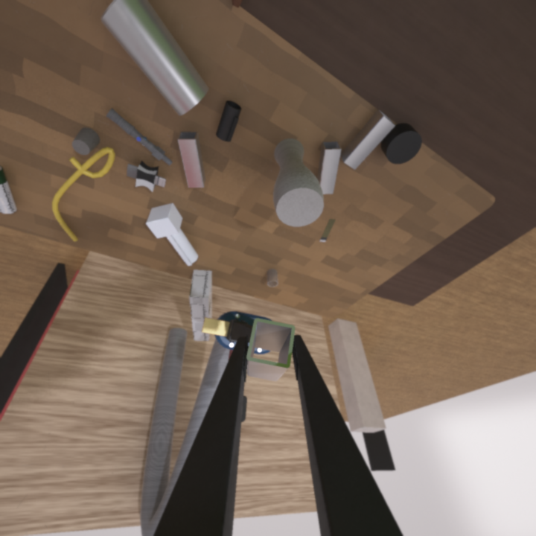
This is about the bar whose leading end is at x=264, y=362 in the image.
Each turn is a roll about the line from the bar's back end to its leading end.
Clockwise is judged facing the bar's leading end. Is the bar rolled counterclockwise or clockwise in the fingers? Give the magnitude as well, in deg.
12° counterclockwise
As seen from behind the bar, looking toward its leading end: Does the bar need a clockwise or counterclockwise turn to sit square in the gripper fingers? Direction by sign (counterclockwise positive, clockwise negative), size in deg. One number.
12
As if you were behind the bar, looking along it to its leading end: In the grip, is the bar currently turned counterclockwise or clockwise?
clockwise
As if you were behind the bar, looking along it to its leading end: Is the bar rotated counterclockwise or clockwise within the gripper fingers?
clockwise
